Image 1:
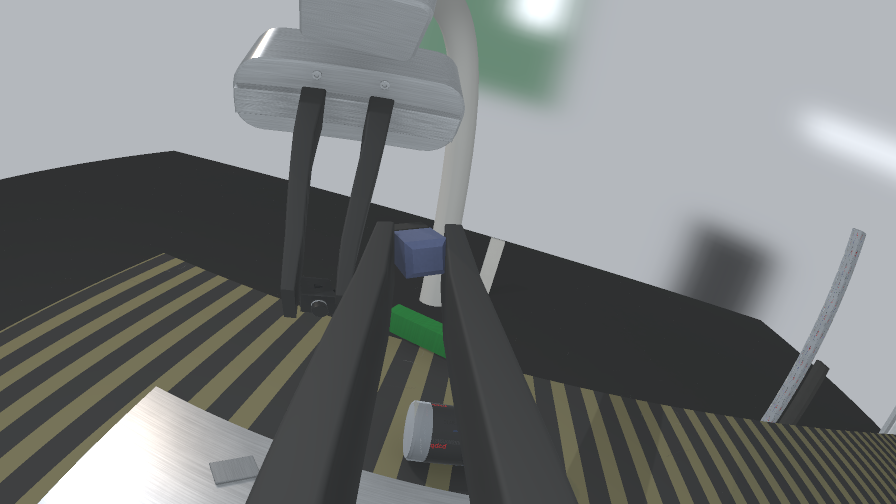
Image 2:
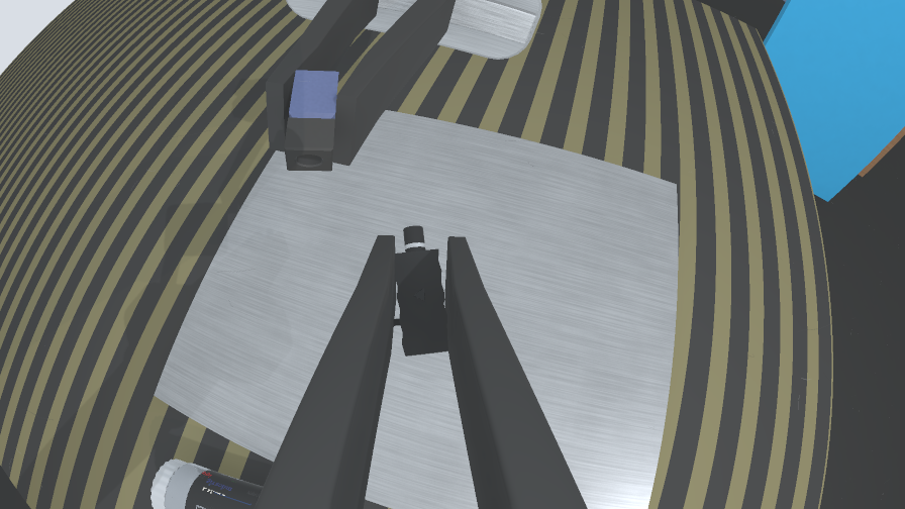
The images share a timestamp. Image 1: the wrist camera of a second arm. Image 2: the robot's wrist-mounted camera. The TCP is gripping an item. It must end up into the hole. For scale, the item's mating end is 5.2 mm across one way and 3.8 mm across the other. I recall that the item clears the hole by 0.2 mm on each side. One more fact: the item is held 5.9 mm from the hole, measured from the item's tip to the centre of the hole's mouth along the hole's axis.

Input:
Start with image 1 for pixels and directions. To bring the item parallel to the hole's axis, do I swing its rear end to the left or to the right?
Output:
Right
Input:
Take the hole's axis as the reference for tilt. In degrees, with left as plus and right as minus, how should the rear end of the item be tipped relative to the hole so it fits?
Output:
-4°
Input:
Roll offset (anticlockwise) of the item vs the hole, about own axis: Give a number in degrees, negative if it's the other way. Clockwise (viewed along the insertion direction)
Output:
13
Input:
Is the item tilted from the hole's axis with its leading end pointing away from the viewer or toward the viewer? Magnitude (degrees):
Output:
2 degrees toward
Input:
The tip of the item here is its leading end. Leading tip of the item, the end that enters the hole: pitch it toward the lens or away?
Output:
Away
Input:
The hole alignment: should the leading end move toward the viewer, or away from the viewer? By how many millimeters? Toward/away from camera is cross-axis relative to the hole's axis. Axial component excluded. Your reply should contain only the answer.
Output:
12.8 mm toward
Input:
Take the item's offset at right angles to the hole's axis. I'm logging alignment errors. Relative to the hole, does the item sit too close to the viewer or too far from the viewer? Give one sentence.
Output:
It sits too far from the viewer.
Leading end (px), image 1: (320,311)
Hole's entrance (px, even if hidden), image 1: (404,238)
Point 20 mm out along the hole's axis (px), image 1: (390,225)
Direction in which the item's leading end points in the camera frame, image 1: [0.37, 0.18, -0.91]
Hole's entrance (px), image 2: (309,160)
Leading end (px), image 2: (413,228)
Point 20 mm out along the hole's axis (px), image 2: (304,250)
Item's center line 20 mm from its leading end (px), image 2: (421,304)
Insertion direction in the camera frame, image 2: [-0.10, -0.94, 0.32]
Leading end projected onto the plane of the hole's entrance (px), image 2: (411,207)
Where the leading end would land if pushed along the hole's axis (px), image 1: (321,319)
